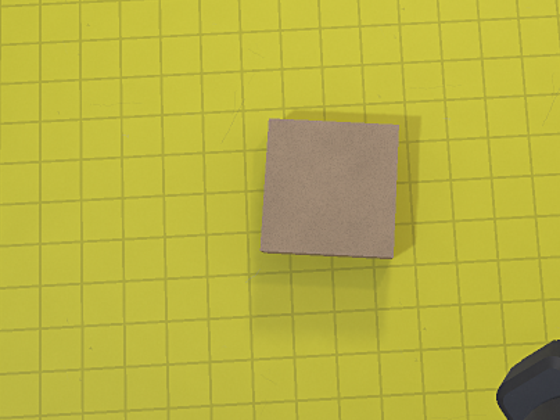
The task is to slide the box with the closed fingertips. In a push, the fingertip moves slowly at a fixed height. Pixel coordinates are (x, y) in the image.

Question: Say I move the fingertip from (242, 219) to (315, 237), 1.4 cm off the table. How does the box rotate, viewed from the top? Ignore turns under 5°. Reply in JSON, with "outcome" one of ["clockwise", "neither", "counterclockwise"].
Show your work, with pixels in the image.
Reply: In the image, it goes mostly right.
The center of mass is at (330, 189).
The push's line passes below the center of mass.
Pushing right, below the center of mass, turns it counterclockwise.
Answer: {"outcome": "counterclockwise"}
